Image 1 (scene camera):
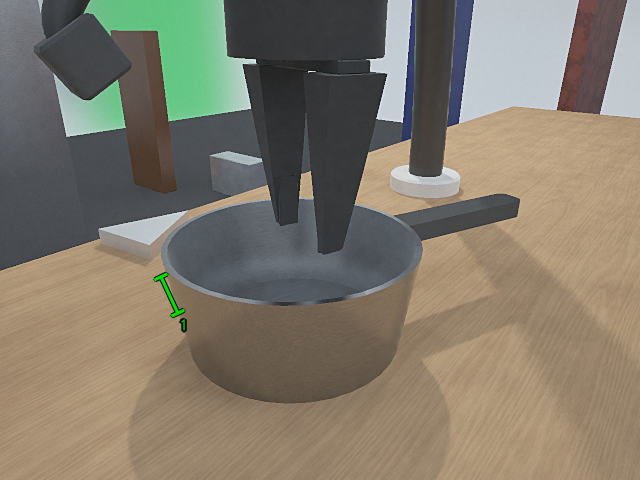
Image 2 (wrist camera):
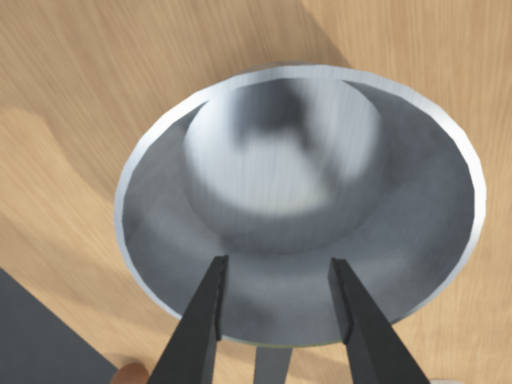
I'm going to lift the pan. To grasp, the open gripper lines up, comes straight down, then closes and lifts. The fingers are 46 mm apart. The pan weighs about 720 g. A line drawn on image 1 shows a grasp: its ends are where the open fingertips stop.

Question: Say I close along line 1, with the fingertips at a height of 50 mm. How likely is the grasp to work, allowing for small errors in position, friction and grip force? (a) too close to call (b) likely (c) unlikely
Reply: c
